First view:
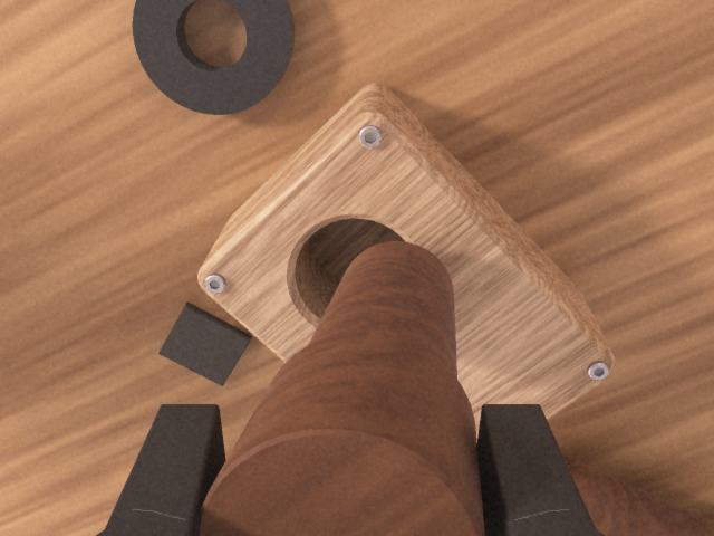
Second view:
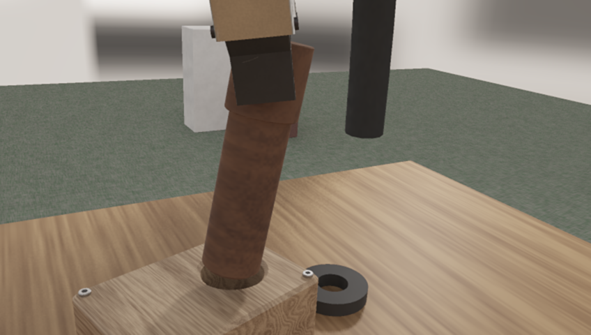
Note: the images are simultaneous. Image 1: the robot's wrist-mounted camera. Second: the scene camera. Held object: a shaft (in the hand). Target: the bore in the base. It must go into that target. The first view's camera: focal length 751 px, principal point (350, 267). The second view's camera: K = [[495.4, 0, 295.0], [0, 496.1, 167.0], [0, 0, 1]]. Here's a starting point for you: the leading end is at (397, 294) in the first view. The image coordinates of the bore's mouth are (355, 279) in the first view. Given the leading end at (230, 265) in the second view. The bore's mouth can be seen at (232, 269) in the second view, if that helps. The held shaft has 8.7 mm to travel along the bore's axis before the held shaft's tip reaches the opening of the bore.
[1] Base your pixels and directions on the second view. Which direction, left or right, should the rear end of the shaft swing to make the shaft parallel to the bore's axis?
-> Left
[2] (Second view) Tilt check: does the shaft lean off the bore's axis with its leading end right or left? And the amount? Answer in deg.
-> 10.0 degrees left
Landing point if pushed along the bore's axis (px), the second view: (230, 281)
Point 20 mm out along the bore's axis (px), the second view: (232, 234)
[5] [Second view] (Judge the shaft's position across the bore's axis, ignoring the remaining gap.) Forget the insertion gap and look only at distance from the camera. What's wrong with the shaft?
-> Too close to the camera.
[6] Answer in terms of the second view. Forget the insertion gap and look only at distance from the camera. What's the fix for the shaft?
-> Move it away from the camera.
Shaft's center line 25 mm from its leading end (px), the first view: (390, 326)
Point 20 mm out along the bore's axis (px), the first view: (351, 314)
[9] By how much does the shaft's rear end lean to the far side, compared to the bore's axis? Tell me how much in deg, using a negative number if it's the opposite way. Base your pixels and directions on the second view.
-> 2.9
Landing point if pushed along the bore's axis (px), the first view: (397, 280)
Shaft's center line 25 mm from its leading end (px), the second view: (240, 219)
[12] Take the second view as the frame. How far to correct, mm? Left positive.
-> -1.0 mm
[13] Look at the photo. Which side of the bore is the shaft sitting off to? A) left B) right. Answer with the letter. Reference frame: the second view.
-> A
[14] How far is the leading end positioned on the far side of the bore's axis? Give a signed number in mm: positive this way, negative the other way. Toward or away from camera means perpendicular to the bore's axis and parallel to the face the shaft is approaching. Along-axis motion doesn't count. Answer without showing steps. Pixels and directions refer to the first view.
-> -0.5
